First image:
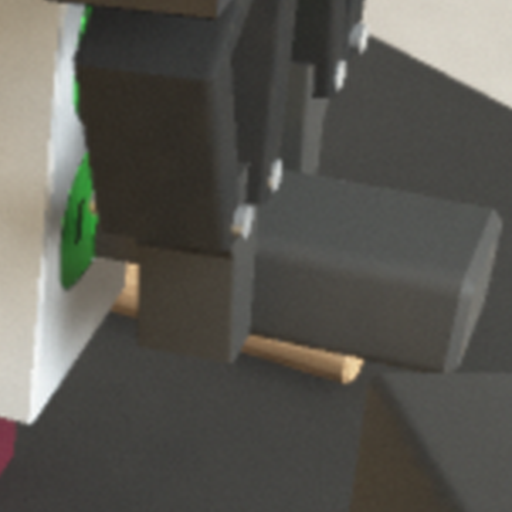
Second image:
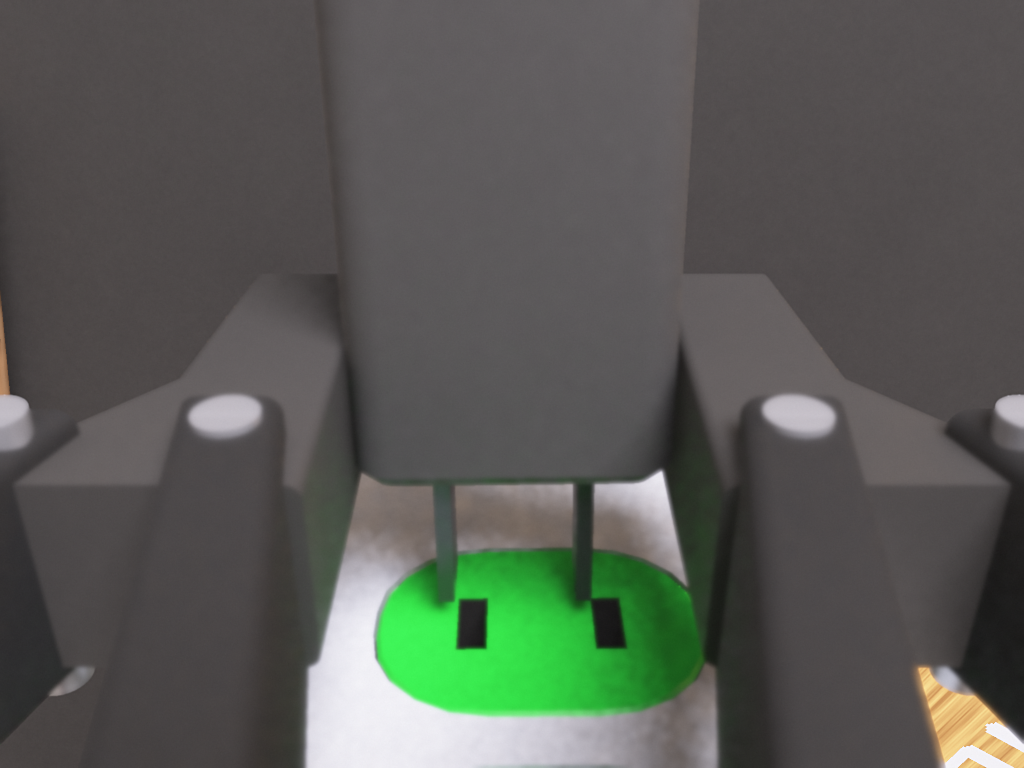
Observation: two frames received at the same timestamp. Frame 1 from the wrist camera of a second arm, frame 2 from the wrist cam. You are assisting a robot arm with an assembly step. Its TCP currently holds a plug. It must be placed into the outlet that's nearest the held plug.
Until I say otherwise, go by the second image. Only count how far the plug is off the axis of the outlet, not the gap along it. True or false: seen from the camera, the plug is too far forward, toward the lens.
False

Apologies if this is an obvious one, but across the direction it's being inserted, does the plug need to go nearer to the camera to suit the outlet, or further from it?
nearer

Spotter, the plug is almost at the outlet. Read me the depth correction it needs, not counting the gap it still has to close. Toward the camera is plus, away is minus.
+3.4 mm

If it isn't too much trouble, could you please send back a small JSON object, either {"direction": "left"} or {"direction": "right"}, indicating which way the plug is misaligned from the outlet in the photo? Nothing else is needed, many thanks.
{"direction": "left"}
